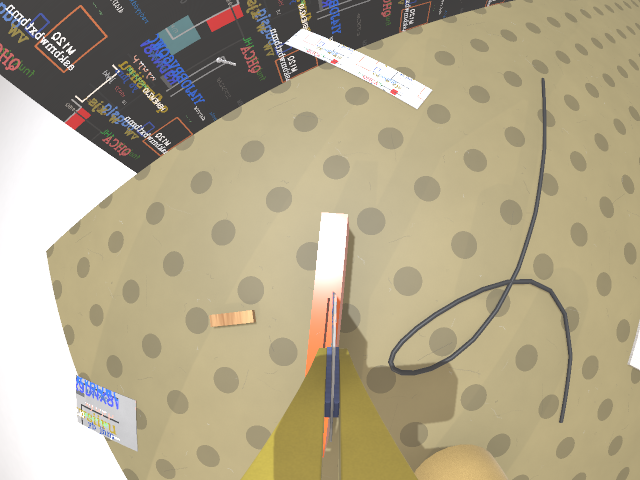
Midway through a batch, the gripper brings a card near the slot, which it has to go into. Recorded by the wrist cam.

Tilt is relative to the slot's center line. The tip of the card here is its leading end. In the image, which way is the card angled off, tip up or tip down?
Tip up
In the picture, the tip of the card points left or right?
left
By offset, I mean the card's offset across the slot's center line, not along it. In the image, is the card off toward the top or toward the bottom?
Top
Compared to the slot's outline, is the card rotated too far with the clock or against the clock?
against
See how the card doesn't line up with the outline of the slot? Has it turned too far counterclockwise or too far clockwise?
counterclockwise
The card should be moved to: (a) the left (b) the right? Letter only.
a
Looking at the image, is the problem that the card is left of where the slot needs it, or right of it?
It's right of it.
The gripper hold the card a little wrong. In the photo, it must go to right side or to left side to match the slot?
Left side
